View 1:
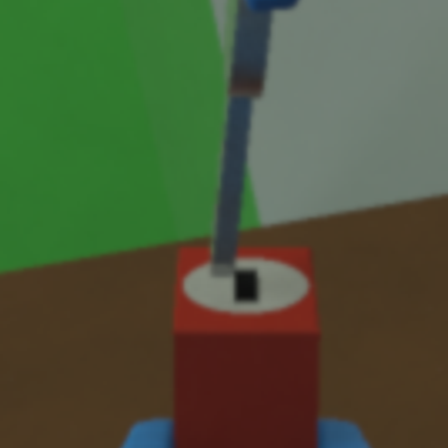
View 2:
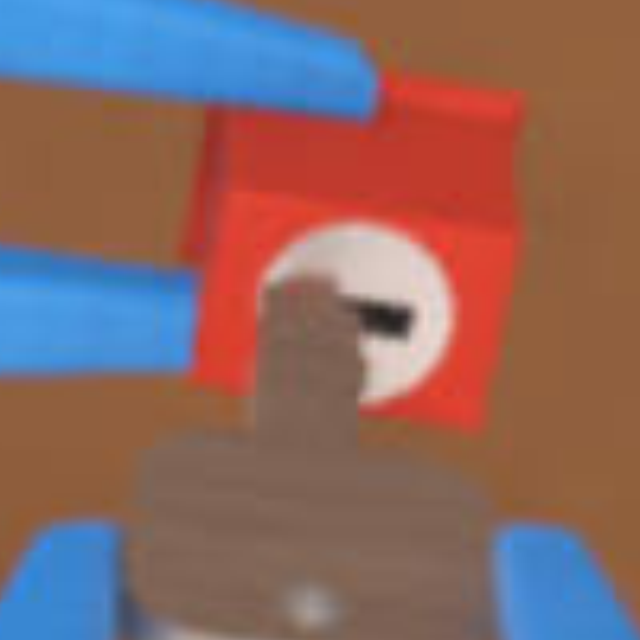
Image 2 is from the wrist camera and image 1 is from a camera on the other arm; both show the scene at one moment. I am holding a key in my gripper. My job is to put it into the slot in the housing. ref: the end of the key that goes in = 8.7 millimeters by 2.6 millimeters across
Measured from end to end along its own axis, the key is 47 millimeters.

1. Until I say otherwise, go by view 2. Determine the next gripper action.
Tilt the key's back end 5.5 deg toward the viewer, pivoting on its tip. Shift the key 2.5 mm to the right and 3.5 mm away from the viewer. Then slide it straight in.

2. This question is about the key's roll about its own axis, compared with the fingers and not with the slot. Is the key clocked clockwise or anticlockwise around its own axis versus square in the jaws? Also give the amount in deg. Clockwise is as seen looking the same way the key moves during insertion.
Clockwise, 8.4 deg
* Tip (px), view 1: (220, 272)
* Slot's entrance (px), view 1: (245, 285)
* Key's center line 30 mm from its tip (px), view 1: (246, 19)
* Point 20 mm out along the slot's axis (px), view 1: (246, 123)
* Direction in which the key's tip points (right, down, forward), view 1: [-0.10, 0.91, 0.39]
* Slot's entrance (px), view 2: (353, 314)
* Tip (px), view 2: (319, 289)
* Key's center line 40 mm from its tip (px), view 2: (308, 605)
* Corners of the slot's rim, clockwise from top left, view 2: (298, 286), (416, 306), (409, 341), (291, 322)
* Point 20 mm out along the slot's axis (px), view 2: (356, 435)
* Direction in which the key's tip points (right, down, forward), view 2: [0.03, -0.47, 0.88]
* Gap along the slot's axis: 3.1 mm
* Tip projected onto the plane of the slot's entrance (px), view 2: (319, 272)
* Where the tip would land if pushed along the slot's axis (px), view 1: (220, 296)
